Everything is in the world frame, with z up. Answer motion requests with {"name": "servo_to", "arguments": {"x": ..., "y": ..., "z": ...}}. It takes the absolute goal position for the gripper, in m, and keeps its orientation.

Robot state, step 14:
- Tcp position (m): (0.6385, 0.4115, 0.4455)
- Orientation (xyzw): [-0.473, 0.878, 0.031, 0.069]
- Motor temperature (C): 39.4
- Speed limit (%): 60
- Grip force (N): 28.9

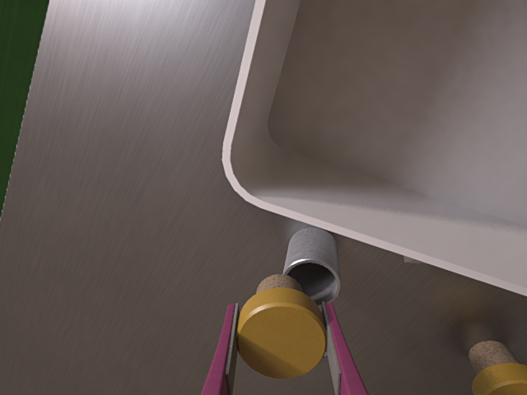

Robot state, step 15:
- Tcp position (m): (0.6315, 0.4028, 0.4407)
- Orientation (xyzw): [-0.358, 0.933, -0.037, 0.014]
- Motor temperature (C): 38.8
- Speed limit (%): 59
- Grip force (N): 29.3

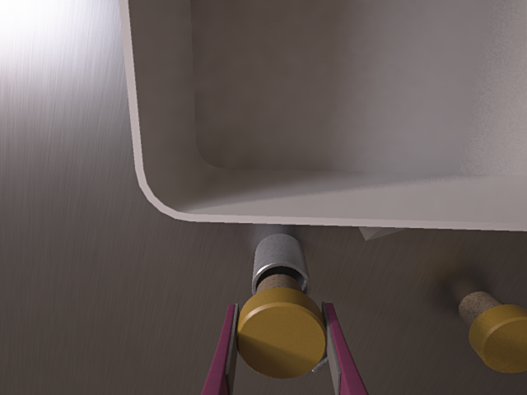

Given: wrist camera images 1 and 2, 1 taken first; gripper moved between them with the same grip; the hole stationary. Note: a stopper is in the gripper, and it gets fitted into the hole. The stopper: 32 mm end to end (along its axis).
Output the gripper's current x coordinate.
0.6315
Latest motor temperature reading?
38.8 C
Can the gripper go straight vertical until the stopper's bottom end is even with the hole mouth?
{"name": "servo_to", "arguments": {"x": 0.6315, "y": 0.4028, "z": 0.4369}}
